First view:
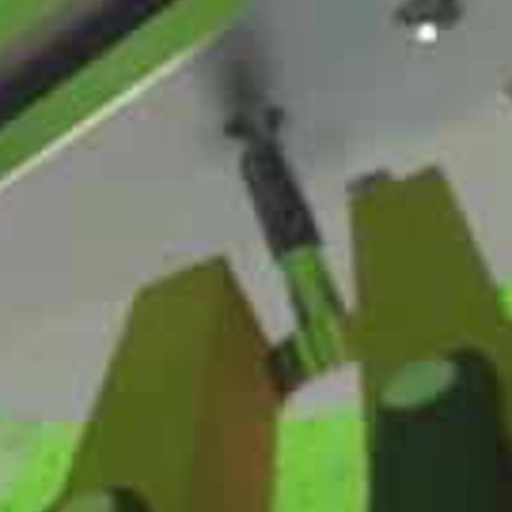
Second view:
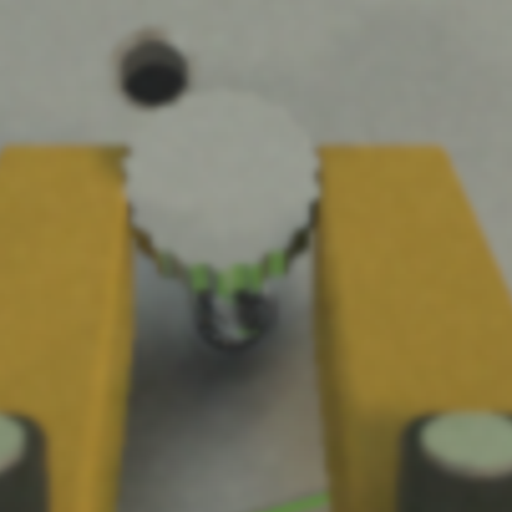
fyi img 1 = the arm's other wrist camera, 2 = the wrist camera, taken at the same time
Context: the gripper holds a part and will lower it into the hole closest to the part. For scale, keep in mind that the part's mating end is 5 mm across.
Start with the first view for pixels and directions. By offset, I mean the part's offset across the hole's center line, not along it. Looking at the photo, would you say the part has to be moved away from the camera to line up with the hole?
Yes
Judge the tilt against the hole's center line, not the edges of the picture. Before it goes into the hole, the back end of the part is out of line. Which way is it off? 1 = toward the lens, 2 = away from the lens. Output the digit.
2
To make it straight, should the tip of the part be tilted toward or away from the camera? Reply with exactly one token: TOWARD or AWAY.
AWAY
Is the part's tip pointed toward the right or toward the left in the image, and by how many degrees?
Toward the left, 2.7°
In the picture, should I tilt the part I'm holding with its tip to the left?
No
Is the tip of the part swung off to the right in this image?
No.
